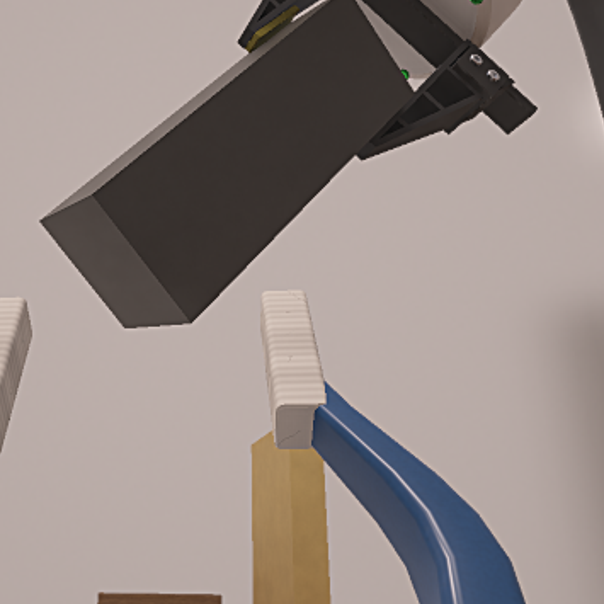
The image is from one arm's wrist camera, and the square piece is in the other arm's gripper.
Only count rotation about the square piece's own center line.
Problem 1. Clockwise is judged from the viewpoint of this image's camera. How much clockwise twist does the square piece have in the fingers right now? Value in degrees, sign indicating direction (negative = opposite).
18.3

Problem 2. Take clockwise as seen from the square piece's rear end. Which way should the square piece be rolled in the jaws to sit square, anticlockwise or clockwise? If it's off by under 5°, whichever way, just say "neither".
Clockwise

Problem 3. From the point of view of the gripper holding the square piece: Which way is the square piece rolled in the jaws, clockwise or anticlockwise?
Anticlockwise
